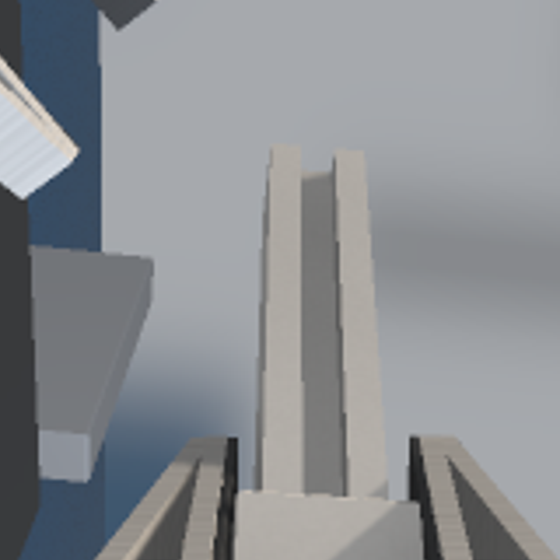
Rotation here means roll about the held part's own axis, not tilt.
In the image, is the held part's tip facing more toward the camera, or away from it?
away

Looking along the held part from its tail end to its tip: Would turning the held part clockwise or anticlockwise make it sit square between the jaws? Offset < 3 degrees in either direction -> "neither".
anticlockwise

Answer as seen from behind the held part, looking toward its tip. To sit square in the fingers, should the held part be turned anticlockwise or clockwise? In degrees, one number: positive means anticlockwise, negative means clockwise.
7
